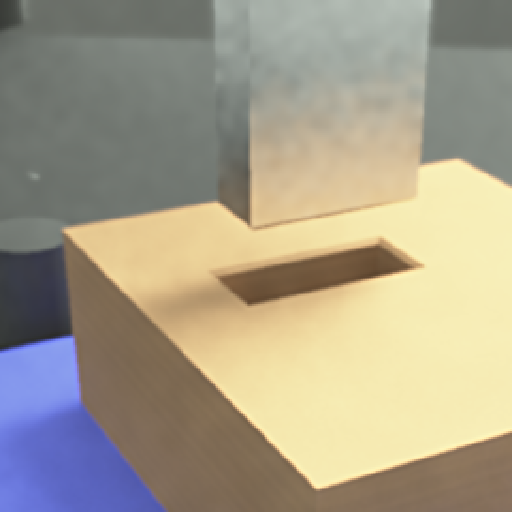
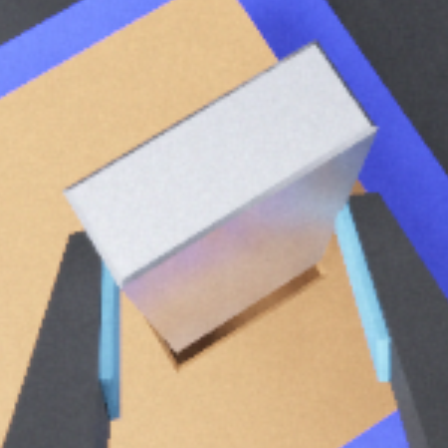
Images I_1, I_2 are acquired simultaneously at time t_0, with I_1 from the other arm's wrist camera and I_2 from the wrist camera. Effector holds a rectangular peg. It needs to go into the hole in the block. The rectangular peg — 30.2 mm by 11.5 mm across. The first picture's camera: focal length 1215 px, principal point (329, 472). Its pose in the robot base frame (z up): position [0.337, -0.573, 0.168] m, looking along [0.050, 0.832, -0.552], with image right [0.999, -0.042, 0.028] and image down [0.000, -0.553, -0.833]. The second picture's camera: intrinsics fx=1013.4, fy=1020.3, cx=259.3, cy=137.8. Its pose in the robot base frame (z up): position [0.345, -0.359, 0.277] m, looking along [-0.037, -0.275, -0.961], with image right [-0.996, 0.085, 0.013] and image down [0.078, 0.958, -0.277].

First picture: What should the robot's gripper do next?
It's lined up and straight, so guide it straight in.
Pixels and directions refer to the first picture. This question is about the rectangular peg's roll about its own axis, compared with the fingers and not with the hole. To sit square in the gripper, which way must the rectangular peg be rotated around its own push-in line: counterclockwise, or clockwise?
It must be rotated clockwise, by 24 degrees.
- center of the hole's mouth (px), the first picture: (318, 269)
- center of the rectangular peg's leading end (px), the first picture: (319, 203)
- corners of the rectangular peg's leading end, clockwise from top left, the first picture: (224, 207), (378, 180), (411, 200), (253, 229)
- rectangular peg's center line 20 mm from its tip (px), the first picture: (322, 78)
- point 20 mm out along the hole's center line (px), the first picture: (321, 152)
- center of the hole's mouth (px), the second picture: (232, 289)
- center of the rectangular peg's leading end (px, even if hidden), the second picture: (232, 279)
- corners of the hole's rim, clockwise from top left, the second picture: (142, 305), (284, 216), (321, 274), (178, 366)
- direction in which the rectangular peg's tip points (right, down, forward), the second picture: [-0.01, 0.28, 0.96]
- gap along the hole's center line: 12 mm
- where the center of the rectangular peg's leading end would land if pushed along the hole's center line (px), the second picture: (233, 287)
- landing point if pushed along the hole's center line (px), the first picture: (317, 269)
